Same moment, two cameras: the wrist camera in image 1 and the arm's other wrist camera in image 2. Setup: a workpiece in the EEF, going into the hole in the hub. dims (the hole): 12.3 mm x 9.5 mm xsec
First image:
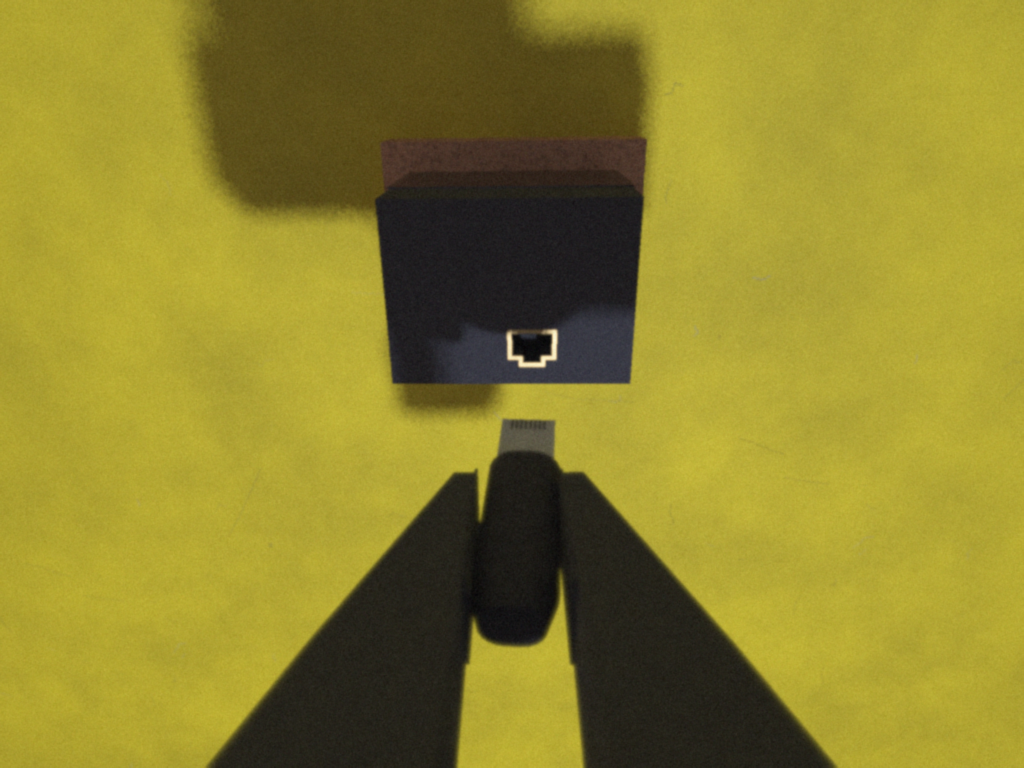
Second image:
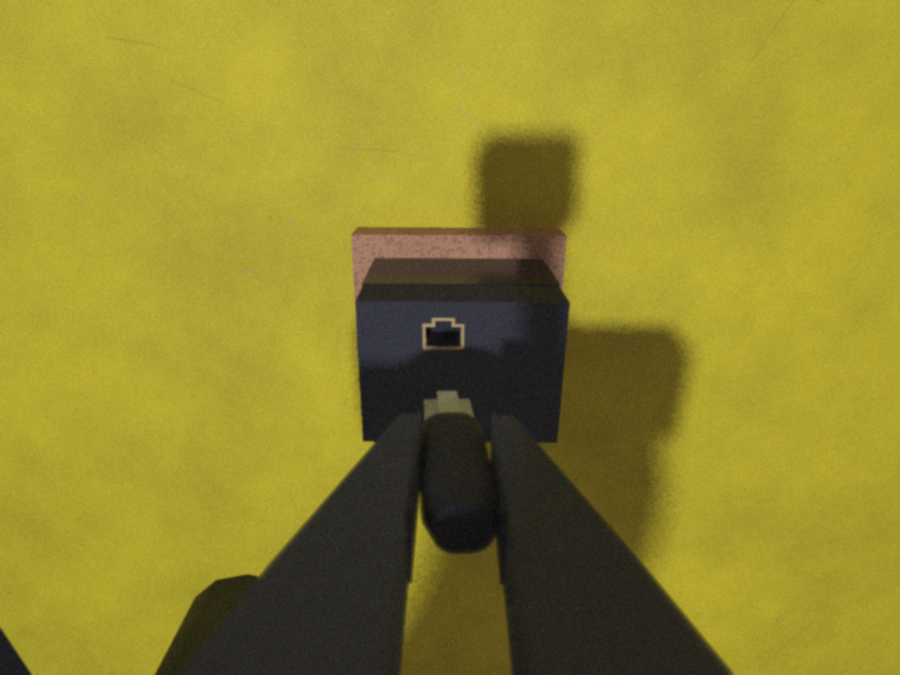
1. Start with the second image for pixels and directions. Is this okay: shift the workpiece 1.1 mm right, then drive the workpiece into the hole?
Not yet. That move goes the wrong way. Swing the workpiece's tail end 3° left and 6° away from the camera, pivoting on its tip. Move the workpiece 1.1 mm left. Then guide it straight in.

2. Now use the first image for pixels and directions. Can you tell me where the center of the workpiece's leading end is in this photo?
(528, 431)

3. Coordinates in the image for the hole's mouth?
(531, 344)

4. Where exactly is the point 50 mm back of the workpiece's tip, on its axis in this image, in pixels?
(512, 614)

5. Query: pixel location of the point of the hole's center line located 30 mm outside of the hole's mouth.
(532, 387)

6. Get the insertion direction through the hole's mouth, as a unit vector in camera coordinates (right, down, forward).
[0.03, -0.42, 0.91]

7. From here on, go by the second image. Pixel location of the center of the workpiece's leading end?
(446, 410)

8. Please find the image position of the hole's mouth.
(443, 336)

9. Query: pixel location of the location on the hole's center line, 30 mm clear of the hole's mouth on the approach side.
(442, 373)

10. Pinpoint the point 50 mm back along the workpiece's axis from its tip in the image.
(462, 522)

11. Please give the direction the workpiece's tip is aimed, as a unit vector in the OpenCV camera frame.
[-0.05, -0.27, 0.96]

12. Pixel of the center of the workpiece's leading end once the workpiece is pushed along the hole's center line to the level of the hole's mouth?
(446, 336)

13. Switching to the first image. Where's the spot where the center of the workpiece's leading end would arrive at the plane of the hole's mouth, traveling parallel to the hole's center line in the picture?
(528, 345)

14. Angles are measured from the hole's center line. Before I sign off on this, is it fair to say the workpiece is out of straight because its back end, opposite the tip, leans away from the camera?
Yes

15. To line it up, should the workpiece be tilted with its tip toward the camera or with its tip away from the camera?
Tilt it 6° with its tip away from the camera.
